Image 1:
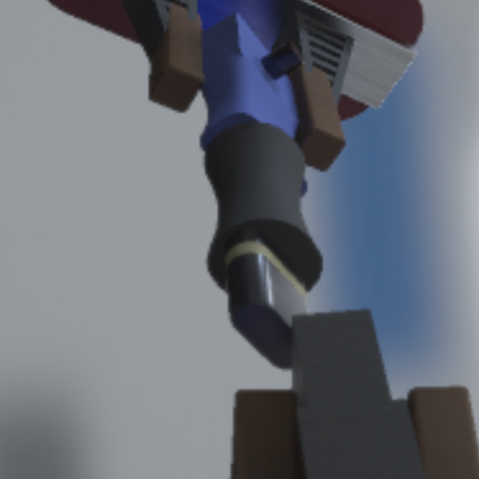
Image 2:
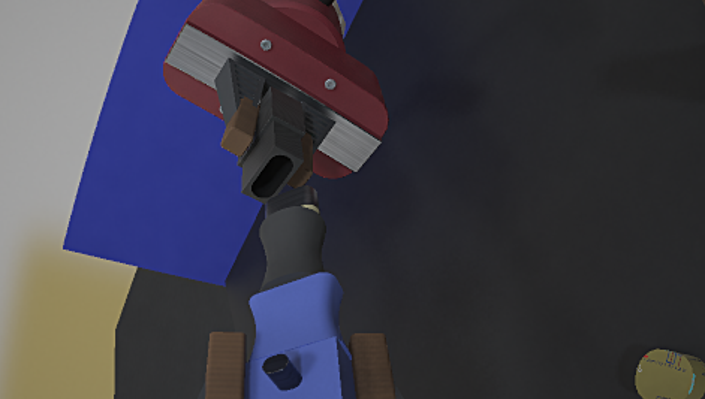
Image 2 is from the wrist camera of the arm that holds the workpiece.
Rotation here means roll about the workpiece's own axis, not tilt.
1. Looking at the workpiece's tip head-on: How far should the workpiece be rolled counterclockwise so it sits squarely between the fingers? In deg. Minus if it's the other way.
27.4

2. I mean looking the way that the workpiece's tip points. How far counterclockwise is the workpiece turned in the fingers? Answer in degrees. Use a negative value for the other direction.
27.4
